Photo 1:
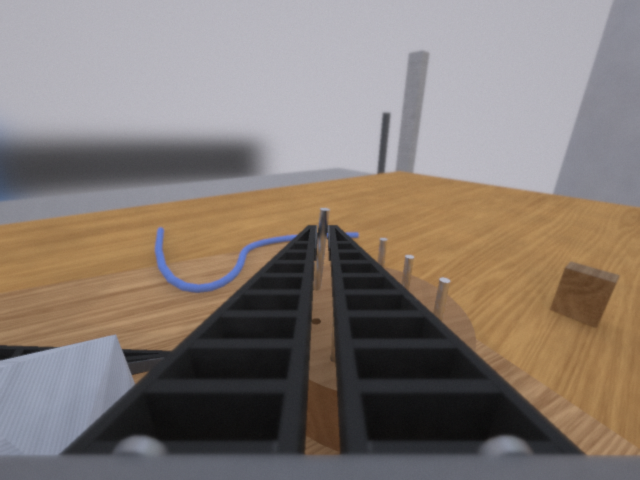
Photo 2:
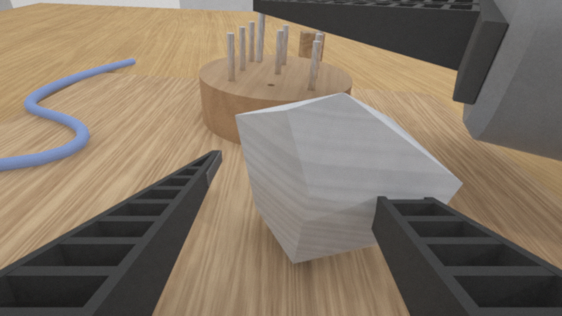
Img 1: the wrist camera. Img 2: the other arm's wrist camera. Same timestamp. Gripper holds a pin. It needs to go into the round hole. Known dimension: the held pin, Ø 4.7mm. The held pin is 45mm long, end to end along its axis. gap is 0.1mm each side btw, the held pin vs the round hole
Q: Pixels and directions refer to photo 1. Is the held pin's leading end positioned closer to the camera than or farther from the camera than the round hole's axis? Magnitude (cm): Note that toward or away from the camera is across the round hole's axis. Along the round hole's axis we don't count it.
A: Farther, 1.0 cm

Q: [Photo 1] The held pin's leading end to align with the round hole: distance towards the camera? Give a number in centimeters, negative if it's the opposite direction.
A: 1.0

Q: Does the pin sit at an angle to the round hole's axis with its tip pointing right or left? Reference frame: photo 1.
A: Left

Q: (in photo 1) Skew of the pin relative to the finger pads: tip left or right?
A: Left

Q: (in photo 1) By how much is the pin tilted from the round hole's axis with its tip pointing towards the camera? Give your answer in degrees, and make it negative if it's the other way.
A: 0
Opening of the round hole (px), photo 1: (316, 321)
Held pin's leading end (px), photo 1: (316, 290)
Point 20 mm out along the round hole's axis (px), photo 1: (316, 287)
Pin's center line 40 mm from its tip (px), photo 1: (323, 218)
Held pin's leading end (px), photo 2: (258, 63)
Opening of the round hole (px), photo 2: (270, 84)
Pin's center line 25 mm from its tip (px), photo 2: (261, 20)
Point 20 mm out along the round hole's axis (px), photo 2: (272, 53)
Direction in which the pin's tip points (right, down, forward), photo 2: [-0.10, 0.87, 0.48]
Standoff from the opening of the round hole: 1.2 cm
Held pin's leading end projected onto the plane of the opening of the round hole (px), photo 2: (258, 81)
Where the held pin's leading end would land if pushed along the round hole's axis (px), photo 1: (315, 309)
